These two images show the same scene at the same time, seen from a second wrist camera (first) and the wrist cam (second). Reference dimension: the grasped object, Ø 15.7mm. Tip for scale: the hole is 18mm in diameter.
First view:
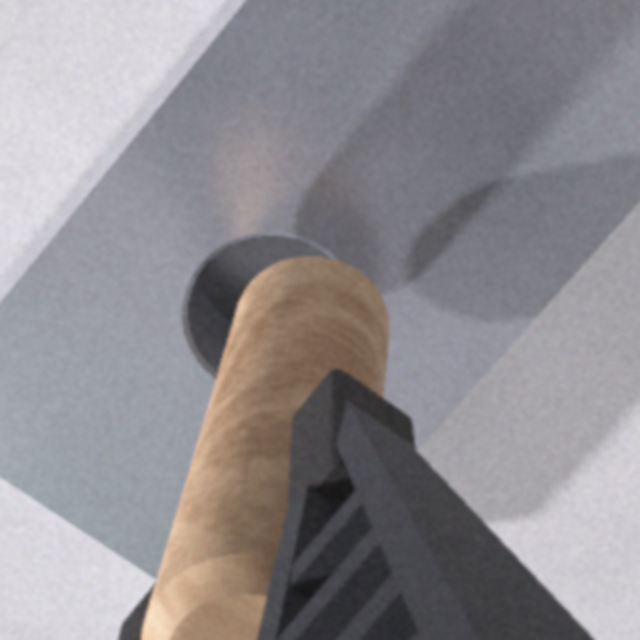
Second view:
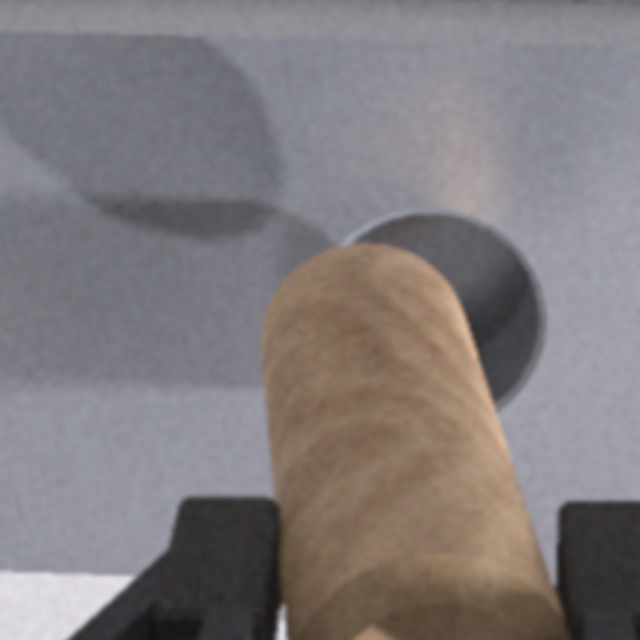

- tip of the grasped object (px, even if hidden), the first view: (314, 318)
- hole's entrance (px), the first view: (271, 315)
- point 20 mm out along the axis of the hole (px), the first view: (266, 391)
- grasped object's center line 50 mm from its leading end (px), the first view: (260, 601)
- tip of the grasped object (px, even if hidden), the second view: (361, 332)
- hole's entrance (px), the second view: (427, 323)
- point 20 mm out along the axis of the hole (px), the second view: (427, 410)
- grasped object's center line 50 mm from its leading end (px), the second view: (423, 634)
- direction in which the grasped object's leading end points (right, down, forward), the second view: [-0.04, -0.39, 0.92]
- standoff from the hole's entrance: 8.1 mm
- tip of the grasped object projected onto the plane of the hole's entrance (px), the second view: (363, 300)
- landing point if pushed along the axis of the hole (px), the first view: (314, 290)
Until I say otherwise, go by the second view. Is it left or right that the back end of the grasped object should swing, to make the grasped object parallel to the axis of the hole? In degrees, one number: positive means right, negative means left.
-6
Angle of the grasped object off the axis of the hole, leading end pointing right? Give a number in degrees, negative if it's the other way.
-6
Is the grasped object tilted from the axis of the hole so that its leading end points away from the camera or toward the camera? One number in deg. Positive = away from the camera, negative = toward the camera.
-1
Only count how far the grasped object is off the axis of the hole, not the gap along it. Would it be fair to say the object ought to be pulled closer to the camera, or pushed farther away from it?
pushed
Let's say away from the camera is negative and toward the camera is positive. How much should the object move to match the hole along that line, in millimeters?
-1.7 mm
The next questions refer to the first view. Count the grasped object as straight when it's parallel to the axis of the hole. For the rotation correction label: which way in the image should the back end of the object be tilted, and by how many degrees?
Right, 5°
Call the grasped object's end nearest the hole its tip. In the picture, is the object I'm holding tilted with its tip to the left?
No
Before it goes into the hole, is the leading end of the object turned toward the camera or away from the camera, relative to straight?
toward
